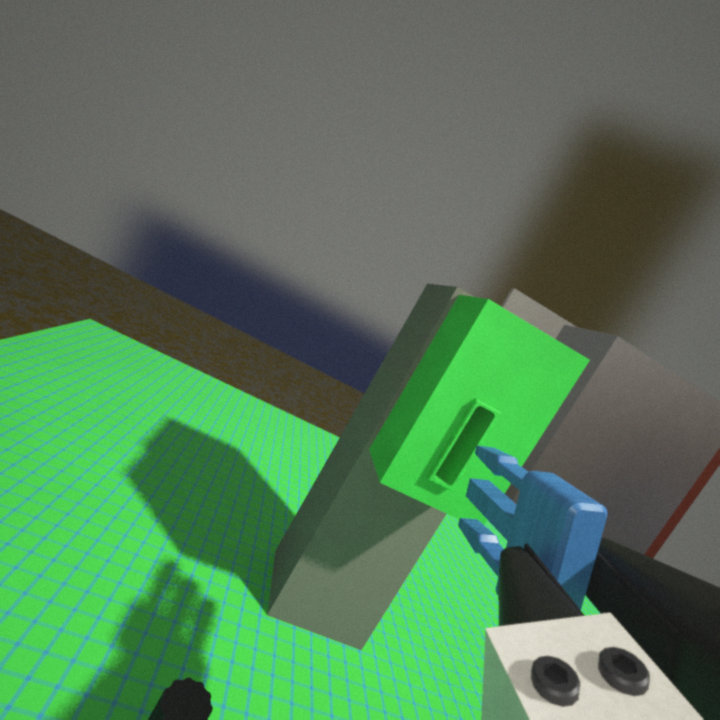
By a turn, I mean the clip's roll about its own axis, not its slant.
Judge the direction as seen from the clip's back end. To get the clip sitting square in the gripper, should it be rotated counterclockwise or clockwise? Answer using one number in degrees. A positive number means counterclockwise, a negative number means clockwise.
13
